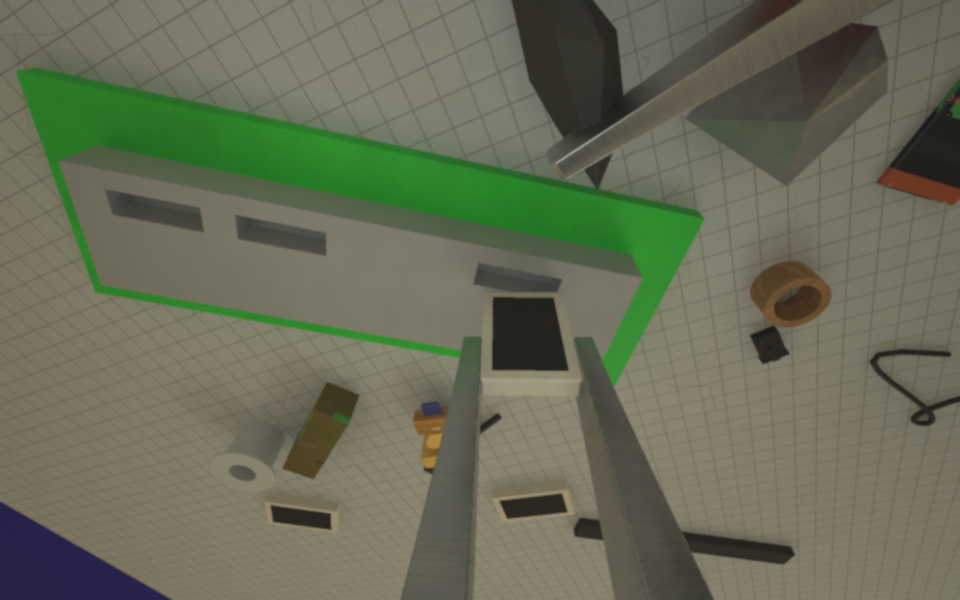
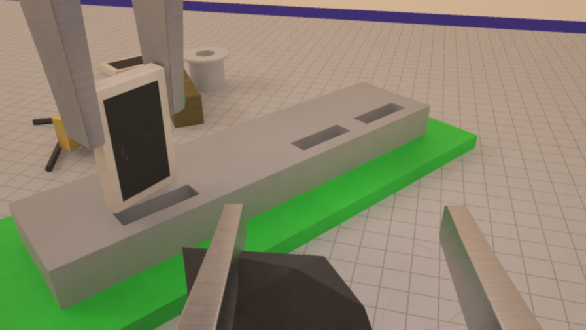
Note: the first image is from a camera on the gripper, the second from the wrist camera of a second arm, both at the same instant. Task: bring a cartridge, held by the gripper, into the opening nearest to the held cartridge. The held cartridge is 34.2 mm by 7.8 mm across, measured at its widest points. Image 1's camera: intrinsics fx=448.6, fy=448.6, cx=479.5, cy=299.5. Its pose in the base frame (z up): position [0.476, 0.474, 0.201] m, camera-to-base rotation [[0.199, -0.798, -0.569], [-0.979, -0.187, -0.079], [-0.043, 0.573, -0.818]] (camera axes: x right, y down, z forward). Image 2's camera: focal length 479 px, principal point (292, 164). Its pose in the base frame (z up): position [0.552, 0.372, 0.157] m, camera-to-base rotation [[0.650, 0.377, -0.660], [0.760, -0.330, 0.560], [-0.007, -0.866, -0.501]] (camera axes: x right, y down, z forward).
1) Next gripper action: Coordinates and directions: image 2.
Swing the cartridge's back end 3° further from the camera, pivoting on its leading end. Twist it 12° clockwise, as seen from its back end. Move the cartridge 5.3 mm to the right and 4.1 mm nearer to the camera. Then guide it straight in.

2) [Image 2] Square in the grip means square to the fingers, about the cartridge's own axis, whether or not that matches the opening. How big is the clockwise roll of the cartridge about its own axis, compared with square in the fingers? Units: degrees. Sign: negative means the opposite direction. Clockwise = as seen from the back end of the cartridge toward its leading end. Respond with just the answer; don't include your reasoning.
0

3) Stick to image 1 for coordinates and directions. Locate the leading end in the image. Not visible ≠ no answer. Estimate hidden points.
(522, 298)

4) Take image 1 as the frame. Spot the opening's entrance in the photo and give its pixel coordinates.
(517, 282)

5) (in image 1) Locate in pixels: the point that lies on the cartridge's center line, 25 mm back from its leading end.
(525, 331)

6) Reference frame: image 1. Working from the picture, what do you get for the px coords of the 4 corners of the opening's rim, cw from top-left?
(478, 263), (562, 279), (554, 300), (473, 284)

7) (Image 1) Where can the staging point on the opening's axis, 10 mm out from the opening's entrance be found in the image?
(518, 294)

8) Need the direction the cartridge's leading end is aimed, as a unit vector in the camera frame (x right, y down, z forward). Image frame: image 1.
[0.03, -0.53, 0.85]

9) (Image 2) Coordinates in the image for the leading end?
(143, 194)

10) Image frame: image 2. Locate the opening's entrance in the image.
(157, 203)

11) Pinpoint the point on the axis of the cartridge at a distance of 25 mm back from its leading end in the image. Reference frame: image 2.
(135, 147)

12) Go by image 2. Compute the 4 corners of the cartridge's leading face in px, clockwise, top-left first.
(109, 208), (166, 176), (174, 181), (118, 213)

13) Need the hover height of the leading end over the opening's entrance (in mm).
3.9

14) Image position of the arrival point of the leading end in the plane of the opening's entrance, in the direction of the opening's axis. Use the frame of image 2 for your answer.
(145, 201)

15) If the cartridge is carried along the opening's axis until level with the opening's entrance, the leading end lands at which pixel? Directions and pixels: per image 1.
(521, 294)

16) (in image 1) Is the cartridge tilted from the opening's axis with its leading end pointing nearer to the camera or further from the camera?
further

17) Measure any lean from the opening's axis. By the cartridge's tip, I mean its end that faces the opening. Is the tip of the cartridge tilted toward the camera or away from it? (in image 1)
away

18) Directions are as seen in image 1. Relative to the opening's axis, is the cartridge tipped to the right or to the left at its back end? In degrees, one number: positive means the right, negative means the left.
1
